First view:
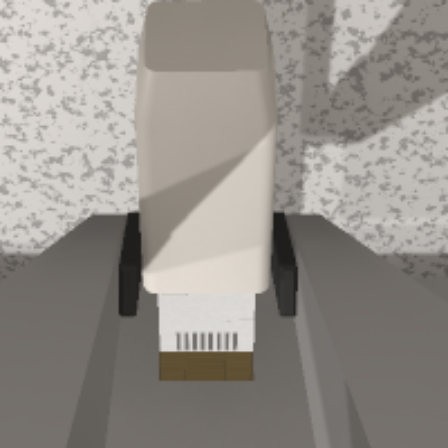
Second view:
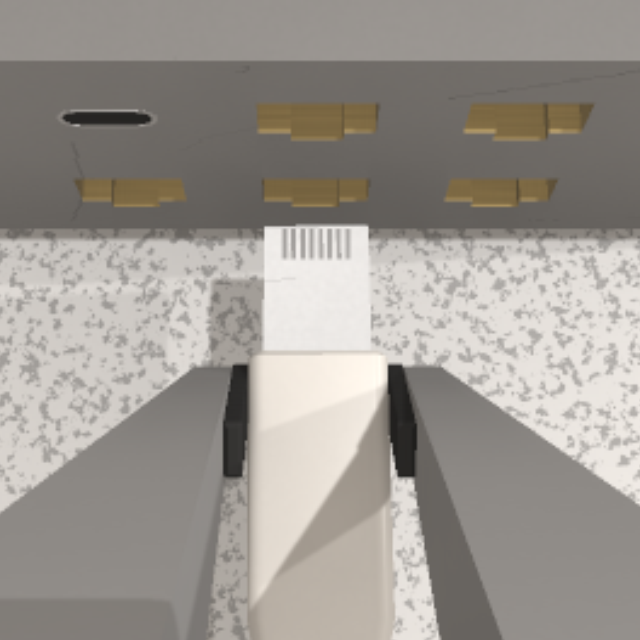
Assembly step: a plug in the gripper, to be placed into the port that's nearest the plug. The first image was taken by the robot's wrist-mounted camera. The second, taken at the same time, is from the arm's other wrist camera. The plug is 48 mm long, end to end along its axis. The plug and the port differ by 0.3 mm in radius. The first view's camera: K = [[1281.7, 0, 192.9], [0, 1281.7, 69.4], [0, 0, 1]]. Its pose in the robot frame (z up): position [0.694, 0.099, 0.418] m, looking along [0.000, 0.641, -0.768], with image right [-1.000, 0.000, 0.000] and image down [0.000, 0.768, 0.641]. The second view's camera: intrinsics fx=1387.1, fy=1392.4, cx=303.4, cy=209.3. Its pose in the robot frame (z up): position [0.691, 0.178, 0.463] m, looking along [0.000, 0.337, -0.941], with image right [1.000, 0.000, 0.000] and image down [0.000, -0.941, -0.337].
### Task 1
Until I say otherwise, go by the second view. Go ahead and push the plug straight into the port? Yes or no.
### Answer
Yes. It's lined up and straight, so slide it straight in.
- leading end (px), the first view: [206, 331]
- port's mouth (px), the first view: [206, 358]
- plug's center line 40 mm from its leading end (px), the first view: [205, 93]
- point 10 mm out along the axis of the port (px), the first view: [206, 308]
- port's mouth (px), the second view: [315, 190]
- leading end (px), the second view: [315, 234]
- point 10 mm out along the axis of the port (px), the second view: [316, 274]
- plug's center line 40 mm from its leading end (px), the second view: [320, 602]
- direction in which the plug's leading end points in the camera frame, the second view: [-0.01, -0.94, 0.34]
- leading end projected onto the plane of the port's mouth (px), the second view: [315, 190]
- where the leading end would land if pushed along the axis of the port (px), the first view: [206, 358]
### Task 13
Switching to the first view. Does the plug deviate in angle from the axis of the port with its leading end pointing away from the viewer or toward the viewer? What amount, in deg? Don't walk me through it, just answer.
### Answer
0 degrees
